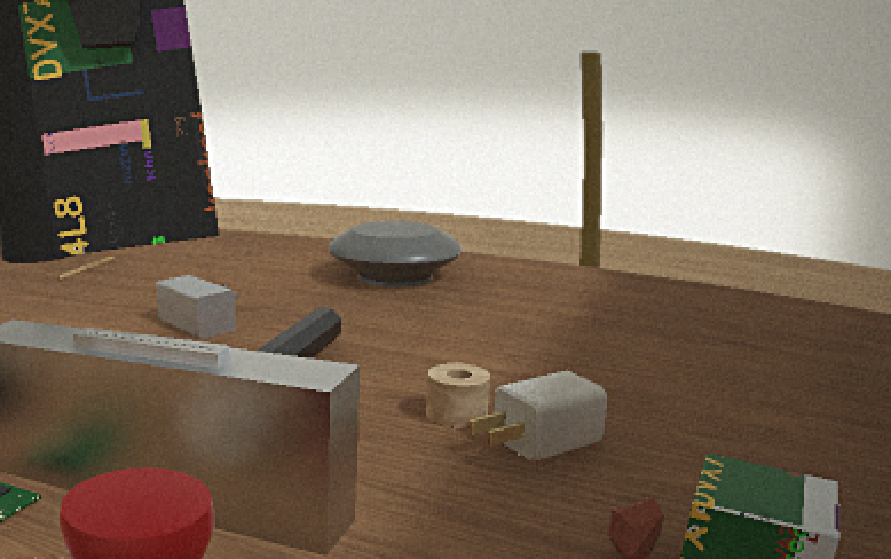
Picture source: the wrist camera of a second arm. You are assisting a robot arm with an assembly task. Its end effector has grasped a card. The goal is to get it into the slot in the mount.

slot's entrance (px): (147, 339)
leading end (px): (137, 246)
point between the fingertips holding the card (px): (109, 48)
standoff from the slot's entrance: 38.3 mm
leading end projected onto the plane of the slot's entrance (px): (146, 356)
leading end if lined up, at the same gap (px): (139, 235)
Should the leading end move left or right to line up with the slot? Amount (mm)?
right, 0.8 mm
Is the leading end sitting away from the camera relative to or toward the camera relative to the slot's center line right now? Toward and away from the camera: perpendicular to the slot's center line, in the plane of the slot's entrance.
toward
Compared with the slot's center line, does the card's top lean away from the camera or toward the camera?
away
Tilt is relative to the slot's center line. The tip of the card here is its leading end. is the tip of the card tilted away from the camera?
no
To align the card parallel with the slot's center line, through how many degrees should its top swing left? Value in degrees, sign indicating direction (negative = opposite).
-3
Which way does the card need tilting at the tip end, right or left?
Left
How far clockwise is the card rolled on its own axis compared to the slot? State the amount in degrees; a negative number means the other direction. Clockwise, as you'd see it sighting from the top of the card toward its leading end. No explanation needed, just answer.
-33
